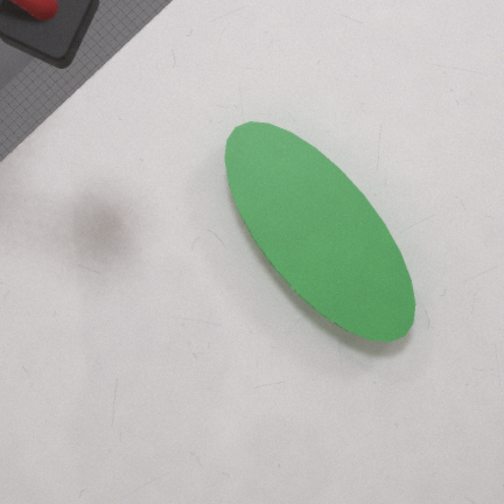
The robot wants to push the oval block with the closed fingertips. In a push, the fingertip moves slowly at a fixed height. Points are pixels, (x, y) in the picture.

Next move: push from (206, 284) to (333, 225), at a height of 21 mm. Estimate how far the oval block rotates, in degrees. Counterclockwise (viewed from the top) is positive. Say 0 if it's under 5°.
0
